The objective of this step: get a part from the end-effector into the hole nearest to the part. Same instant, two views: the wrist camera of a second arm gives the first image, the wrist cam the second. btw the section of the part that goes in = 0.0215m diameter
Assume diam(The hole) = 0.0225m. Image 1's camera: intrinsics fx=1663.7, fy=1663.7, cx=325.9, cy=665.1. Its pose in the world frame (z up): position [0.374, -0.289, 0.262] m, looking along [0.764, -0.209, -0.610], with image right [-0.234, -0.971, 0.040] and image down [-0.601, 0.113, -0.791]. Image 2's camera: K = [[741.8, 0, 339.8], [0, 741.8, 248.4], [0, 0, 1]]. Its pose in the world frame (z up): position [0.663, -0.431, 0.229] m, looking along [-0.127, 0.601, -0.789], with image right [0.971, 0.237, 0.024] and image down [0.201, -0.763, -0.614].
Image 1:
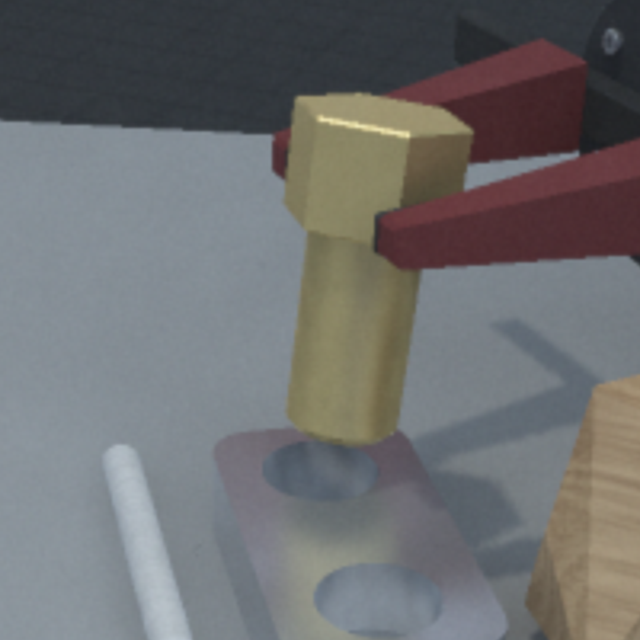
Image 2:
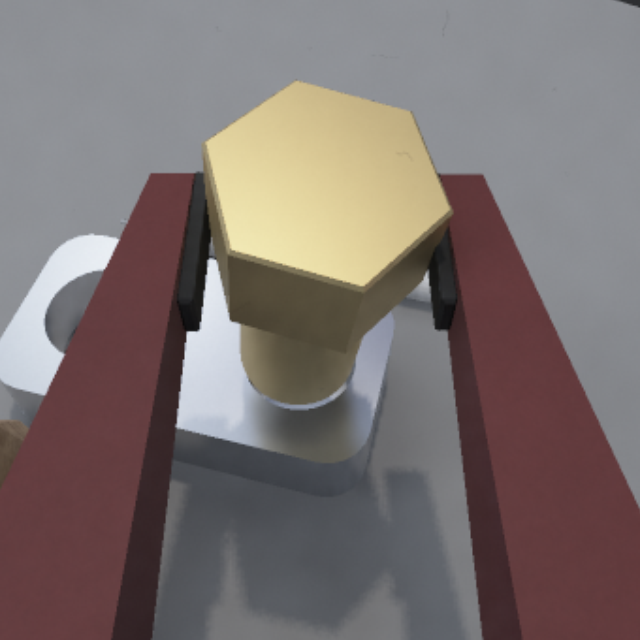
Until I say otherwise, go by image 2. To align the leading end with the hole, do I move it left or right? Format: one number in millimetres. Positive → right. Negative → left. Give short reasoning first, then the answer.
Leading end at [297, 353], hole at [300, 358]
Gap along the axis ≈ 8.5 mm
Pushed straight in, it lands at [298, 375]
Its miss has a component of 2.9 px left
Scale that way ≈ 5.01 px/mm
Offset = 2.9 / 5.01 = 0.6 mm
So: 0.6

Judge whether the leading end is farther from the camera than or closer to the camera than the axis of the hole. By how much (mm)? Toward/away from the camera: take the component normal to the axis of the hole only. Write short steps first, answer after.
Image 2: leading end at [297, 353], hole at [300, 358]
Image 1: leading end at [340, 428], hole at [320, 470]
Let g be the gap along the axis, d the offset away from image 2's camera, and s the offset to the right in image 2
s ≈ -0.6 mm
In image 2 it looks 1.0 mm out along the axis: 0.49 g + 0.87 d = 1.0
In image 1 it looks 8.1 mm out along the axis: 0.86 g - 0.28 d + 0.43 s = 8.1
Solving: g = 8.5 mm, d = -3.7 mm
So: 3.7 mm closer

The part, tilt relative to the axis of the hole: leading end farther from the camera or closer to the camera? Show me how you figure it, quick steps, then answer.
If it were straight, the part would be seen about 30° from end-on
It's seen about 22° from end-on
Its tail end leans 30 - 22 = 8° closer to the camera, so its leading end points farther from the camera
So: Farther

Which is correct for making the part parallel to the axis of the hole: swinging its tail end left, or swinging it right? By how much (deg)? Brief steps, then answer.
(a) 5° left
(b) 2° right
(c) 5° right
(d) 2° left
Leading end at [297, 353]
50 mm back along its center line: [321, 212]
If it were straight, that would be at [289, 168]
The difference has a component of 29.7 px right
At about 7.48 px/mm, that's 29.7 / 7.48 = 4.0 mm
Its tail end leans asin(4.0 / 50) = 5° that way, so its leading end points left
So: a

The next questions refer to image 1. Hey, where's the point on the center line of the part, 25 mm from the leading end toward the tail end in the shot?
[357, 299]

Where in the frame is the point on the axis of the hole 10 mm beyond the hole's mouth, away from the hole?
[322, 424]

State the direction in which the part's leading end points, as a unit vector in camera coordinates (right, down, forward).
[-0.12, 0.87, 0.49]

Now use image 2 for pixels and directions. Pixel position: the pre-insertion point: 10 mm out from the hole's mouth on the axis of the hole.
[299, 332]

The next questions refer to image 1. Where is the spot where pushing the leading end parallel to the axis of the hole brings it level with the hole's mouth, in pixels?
[338, 467]
